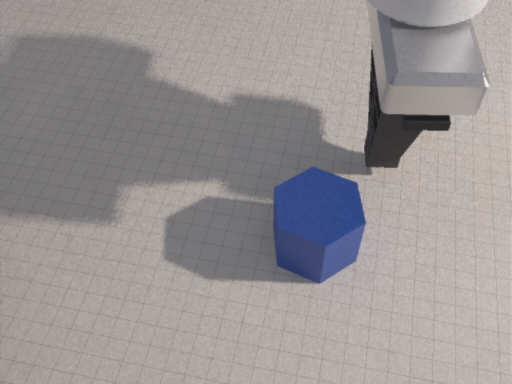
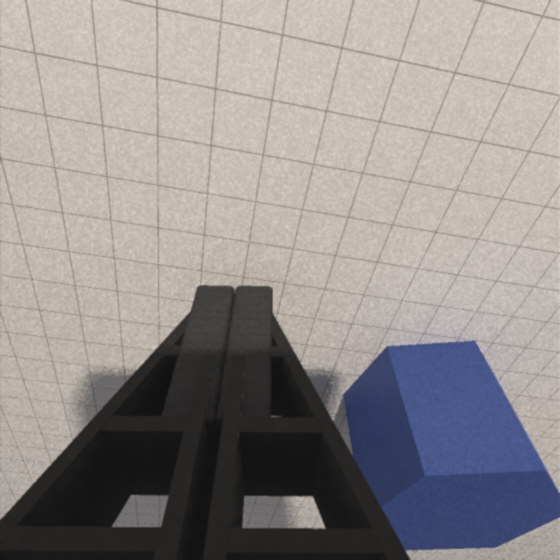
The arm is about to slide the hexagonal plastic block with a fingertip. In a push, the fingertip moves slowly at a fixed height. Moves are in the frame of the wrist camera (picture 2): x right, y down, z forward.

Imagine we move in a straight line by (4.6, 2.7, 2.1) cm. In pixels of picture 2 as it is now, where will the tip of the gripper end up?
(394, 398)

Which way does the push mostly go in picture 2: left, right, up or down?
right

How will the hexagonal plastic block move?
It slides along with almost no turn.
